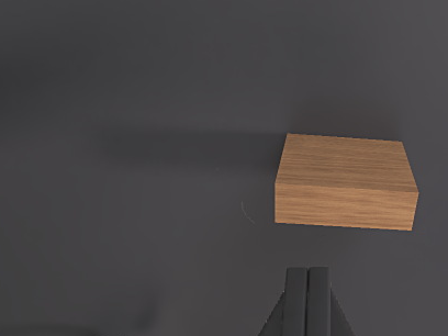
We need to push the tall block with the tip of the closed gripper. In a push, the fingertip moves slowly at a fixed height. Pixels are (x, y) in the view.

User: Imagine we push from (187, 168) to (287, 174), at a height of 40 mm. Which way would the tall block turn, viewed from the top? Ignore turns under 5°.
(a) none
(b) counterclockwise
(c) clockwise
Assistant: a
